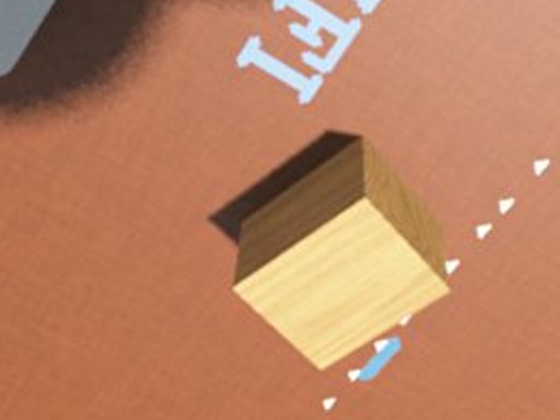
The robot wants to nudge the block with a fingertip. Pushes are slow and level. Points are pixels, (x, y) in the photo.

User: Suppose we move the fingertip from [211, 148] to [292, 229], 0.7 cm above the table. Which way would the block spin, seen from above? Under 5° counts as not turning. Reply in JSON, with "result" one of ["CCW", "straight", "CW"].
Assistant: {"result": "CCW"}
